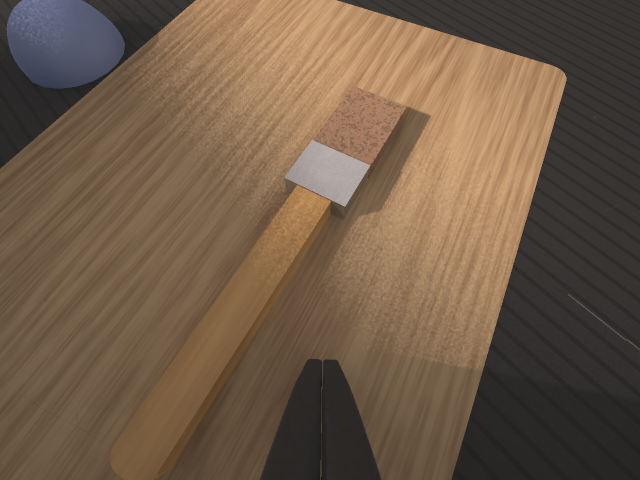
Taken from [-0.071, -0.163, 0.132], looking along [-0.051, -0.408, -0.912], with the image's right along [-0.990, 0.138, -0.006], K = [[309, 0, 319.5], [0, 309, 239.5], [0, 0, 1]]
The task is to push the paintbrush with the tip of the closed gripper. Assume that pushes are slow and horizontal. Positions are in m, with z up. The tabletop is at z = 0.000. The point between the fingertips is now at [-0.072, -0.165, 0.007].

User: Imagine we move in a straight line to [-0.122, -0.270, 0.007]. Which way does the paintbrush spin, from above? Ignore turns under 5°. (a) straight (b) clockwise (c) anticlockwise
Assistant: a
